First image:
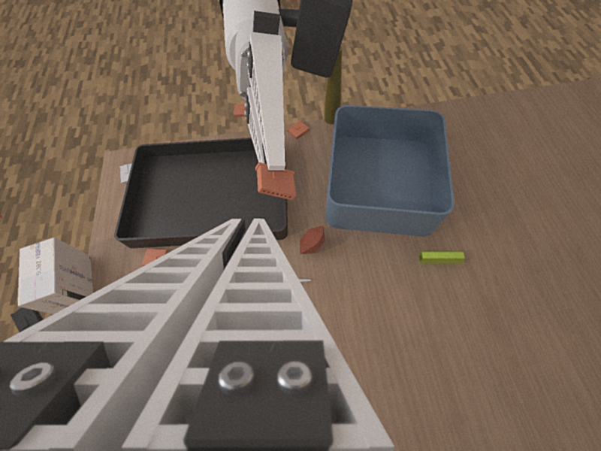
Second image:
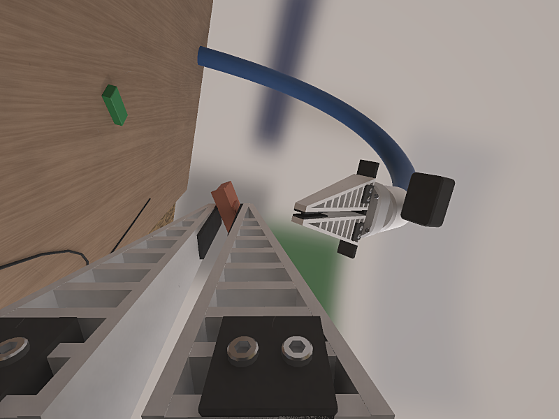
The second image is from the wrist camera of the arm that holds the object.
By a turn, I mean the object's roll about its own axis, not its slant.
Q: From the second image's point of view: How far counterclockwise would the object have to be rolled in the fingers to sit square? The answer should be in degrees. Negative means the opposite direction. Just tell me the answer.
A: -18

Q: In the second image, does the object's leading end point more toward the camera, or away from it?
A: away

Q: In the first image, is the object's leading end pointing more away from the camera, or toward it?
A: toward
